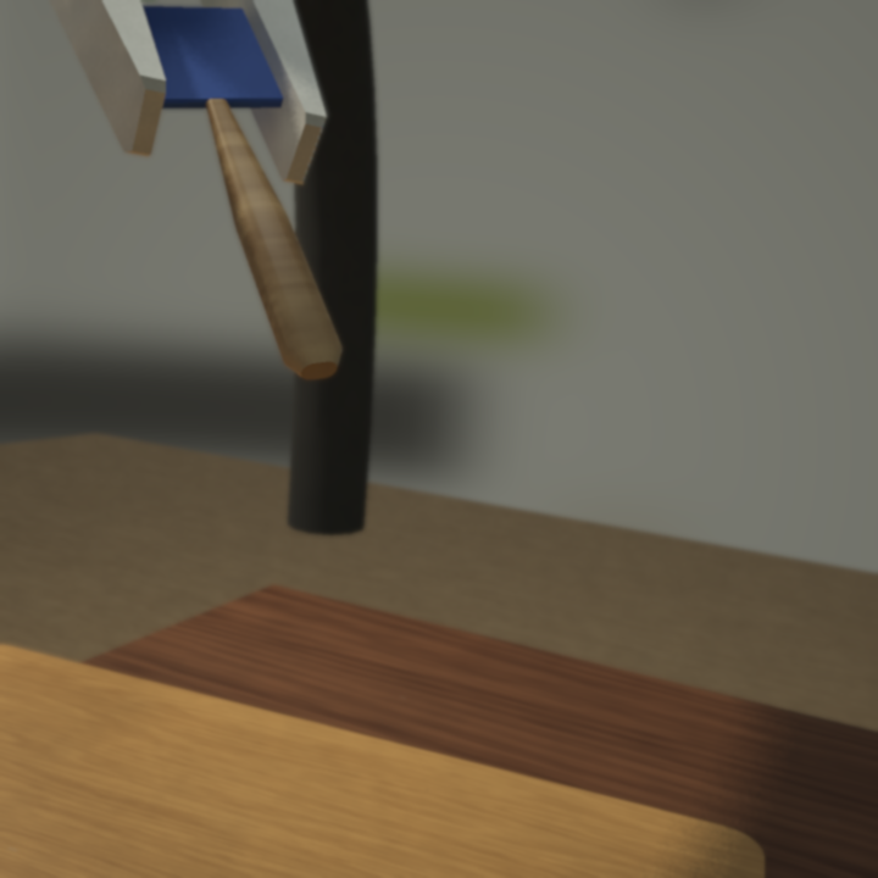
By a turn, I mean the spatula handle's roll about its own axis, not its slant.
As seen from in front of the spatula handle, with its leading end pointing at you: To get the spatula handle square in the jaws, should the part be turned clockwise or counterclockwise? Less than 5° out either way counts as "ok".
Clockwise
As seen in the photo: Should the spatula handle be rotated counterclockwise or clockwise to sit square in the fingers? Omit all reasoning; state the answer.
Clockwise
